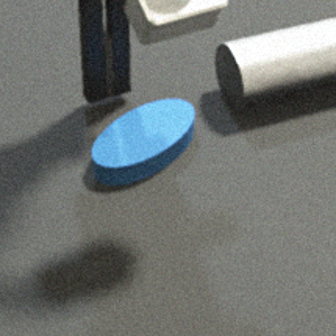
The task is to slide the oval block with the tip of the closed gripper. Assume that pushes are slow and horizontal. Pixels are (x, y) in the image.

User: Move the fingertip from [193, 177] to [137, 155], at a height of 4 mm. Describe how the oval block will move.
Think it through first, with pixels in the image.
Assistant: In the image, it goes mostly left.
The center of mass is at [144, 140].
The push's line passes below the center of mass.
Pushing left, below the center of mass, turns it clockwise.
Answer: It slides, and turns clockwise by about 25° (seen from above).
